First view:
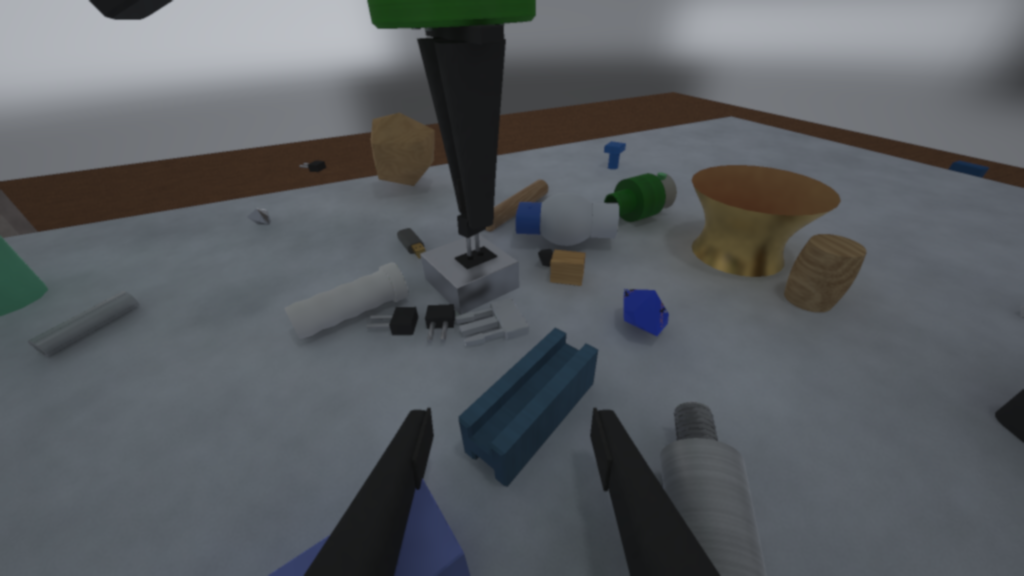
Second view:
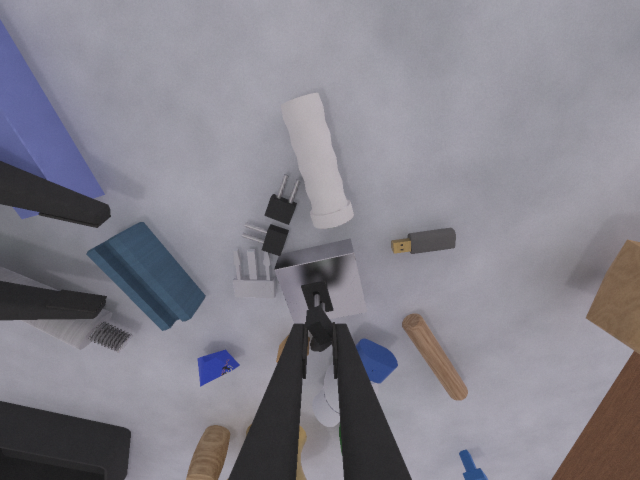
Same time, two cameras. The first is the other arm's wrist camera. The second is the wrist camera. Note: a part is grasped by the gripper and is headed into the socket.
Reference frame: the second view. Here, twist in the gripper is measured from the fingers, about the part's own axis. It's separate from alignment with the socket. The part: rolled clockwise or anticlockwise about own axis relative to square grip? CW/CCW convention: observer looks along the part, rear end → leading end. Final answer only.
anticlockwise

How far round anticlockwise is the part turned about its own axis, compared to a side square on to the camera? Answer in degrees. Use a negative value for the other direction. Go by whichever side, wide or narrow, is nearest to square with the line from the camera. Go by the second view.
28.5

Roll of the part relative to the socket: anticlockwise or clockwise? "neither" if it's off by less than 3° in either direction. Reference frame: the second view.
anticlockwise

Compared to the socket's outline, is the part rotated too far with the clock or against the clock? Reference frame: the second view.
against
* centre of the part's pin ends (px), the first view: (473, 252)
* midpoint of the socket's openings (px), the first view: (475, 256)
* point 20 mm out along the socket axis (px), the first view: (473, 230)
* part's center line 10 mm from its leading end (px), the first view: (472, 239)
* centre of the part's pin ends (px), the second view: (319, 300)
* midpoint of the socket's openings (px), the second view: (317, 299)
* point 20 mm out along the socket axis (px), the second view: (316, 319)
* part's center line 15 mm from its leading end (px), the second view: (319, 316)
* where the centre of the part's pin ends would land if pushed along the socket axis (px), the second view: (319, 298)
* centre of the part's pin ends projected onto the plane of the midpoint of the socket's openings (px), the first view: (473, 255)

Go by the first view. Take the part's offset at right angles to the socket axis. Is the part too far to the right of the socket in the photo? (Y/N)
N

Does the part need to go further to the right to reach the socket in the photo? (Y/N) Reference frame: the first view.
Y

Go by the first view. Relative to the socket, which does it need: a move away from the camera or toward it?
toward

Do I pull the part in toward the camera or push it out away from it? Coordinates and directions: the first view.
Pull it in toward the camera, 1.3 mm.
